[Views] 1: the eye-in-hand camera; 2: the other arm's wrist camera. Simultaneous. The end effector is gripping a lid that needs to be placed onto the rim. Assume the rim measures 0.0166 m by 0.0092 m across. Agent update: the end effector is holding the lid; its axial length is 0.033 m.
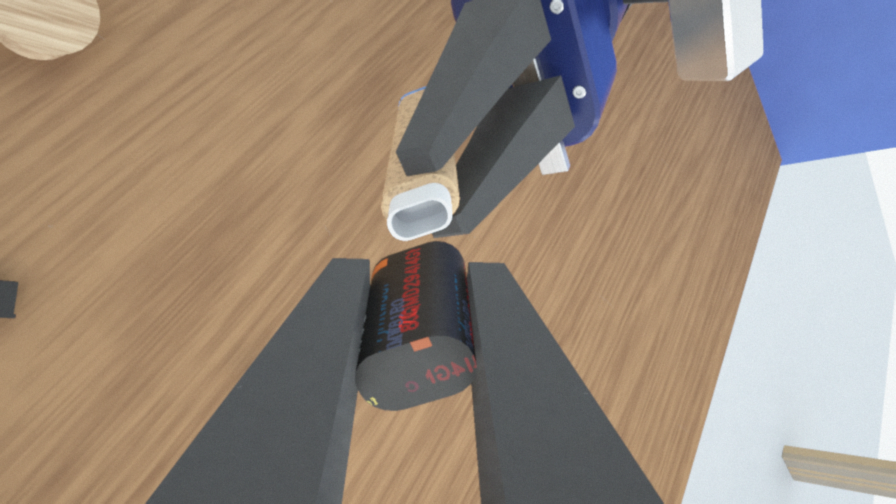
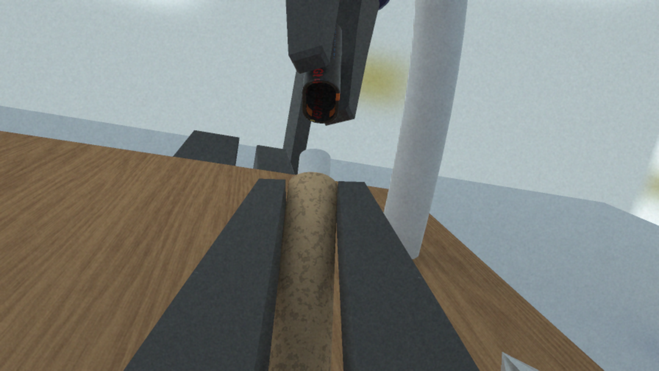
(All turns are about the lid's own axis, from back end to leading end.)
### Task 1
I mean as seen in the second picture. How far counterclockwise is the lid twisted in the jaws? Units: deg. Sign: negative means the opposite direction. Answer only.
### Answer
-22
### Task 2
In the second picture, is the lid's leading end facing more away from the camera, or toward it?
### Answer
toward
